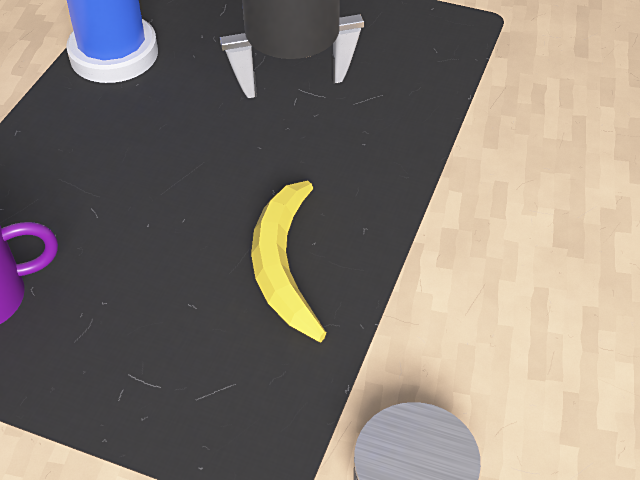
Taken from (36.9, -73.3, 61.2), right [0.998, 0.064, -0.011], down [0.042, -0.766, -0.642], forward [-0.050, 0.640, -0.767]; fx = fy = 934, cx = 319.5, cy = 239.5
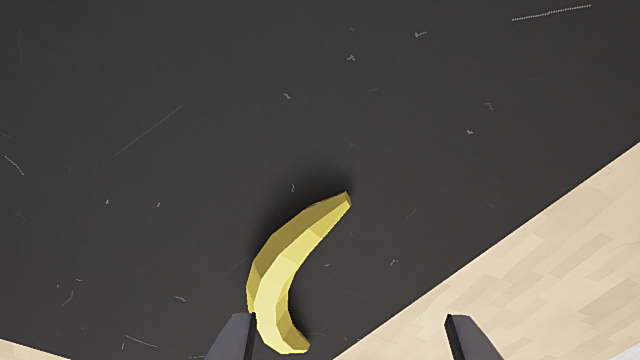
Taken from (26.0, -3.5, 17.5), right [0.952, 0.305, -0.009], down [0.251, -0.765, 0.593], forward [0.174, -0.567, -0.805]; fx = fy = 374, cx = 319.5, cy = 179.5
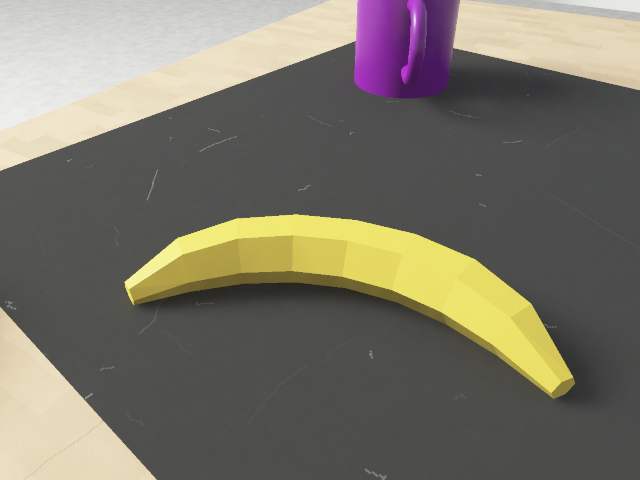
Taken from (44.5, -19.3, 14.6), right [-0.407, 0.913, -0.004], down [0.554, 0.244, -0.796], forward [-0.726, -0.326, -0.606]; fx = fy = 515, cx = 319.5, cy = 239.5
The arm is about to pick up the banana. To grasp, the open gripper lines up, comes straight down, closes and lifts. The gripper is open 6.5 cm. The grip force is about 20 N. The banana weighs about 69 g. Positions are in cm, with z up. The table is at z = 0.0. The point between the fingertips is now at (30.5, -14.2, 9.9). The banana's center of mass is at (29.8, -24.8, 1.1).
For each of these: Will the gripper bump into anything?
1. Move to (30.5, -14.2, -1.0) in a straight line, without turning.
Yes
